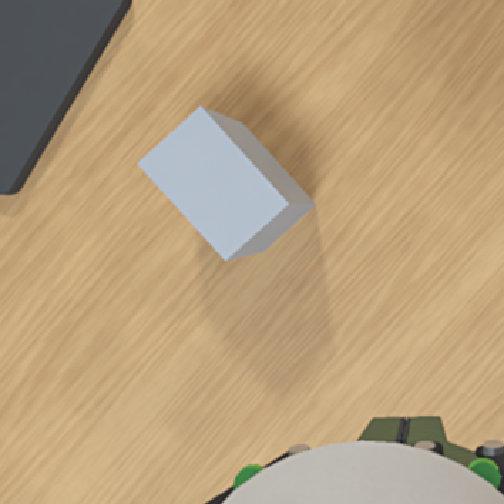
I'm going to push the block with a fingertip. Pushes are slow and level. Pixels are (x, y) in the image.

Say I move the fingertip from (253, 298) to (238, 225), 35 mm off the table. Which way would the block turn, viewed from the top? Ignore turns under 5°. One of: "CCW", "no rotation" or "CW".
no rotation
